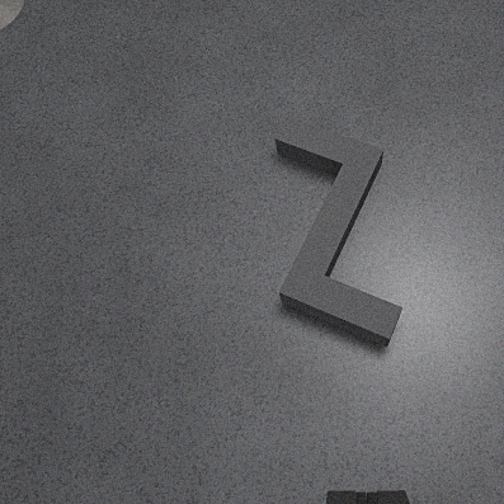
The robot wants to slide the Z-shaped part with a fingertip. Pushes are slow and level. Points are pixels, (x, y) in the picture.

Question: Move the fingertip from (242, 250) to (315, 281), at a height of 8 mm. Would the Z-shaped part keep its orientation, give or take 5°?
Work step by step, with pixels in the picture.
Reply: In the picture, it goes mostly right.
The center of mass is at (334, 223).
The push's line passes below the center of mass.
Pushing right, below the center of mass, turns it counterclockwise.
Answer: No
